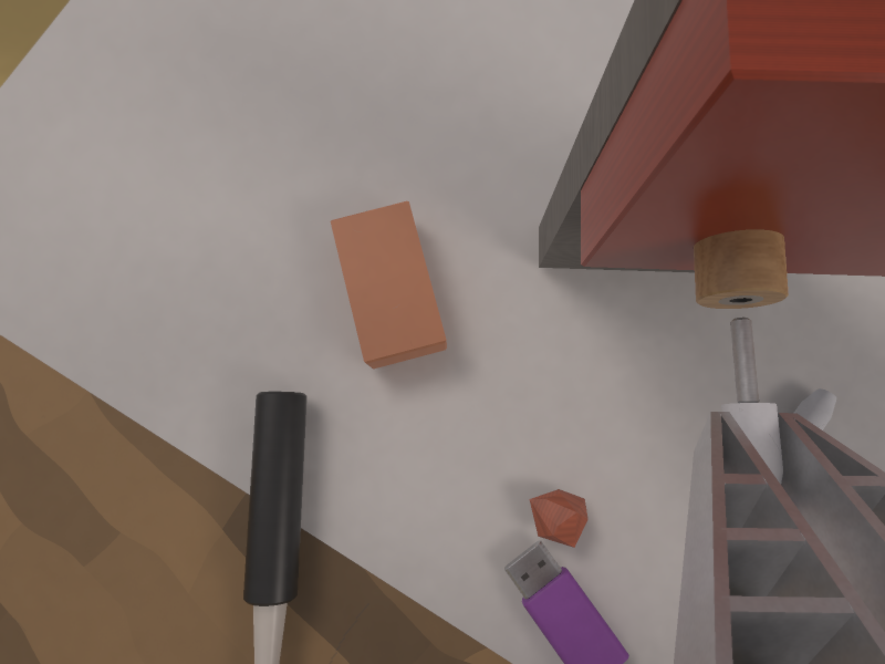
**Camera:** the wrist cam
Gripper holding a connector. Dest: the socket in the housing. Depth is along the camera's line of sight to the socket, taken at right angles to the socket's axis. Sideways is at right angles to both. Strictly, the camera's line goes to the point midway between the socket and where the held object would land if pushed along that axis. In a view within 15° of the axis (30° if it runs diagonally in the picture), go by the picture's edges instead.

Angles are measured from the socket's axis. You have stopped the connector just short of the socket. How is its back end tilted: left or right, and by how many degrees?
Right, 2°
